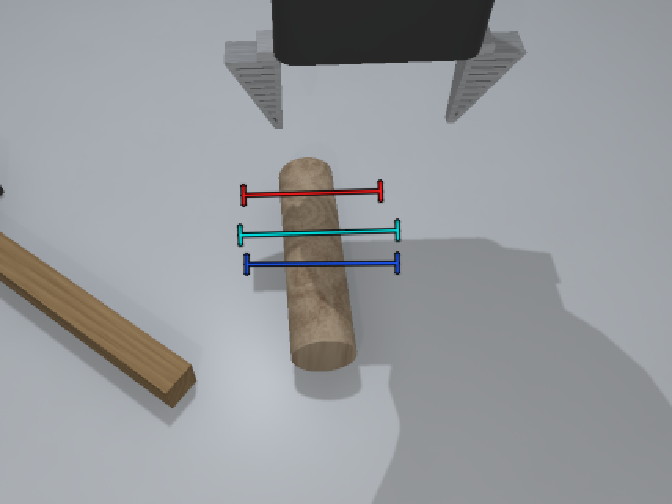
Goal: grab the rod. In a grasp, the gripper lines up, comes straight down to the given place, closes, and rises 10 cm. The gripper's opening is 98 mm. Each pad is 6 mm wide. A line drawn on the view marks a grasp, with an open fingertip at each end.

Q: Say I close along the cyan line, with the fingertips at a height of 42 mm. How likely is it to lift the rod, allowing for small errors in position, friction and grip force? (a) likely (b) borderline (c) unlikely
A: c
